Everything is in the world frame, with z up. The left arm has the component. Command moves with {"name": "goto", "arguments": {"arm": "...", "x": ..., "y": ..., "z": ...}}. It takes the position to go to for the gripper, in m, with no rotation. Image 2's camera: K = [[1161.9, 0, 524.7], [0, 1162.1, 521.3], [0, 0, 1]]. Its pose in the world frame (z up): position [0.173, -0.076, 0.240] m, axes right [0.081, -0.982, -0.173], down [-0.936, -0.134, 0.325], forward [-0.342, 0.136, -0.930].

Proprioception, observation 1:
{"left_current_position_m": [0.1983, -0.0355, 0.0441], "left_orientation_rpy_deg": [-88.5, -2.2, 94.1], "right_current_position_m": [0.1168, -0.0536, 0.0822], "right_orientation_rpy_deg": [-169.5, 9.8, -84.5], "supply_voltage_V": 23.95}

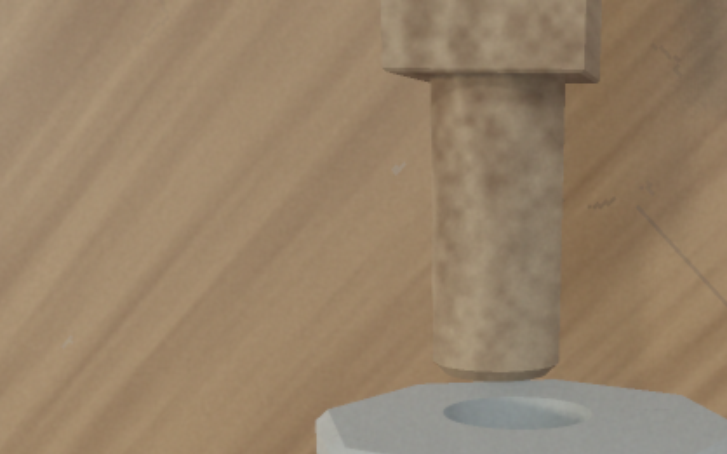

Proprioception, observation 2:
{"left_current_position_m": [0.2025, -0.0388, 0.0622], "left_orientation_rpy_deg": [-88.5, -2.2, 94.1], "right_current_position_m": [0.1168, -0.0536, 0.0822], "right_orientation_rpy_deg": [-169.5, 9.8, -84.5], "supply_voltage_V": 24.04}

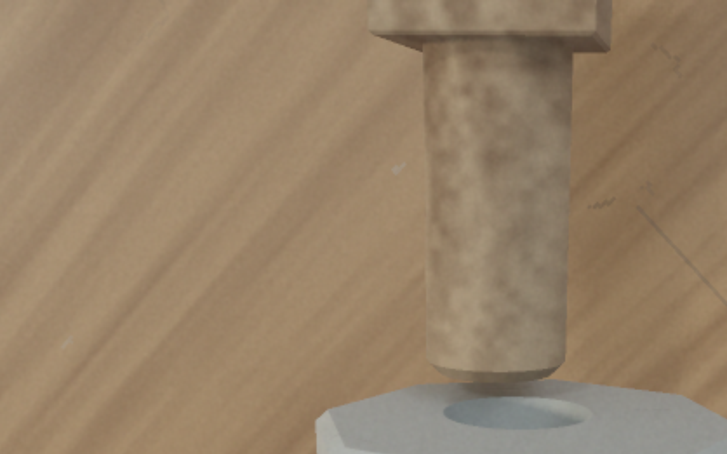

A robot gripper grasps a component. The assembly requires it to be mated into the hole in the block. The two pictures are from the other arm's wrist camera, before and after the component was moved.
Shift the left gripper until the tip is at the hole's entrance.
{"name": "goto", "arguments": {"arm": "left", "x": 0.1995, "y": -0.0444, "z": 0.0733}}

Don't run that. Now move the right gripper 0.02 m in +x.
{"name": "goto", "arguments": {"arm": "right", "x": 0.1368, "y": -0.0536, "z": 0.0822}}
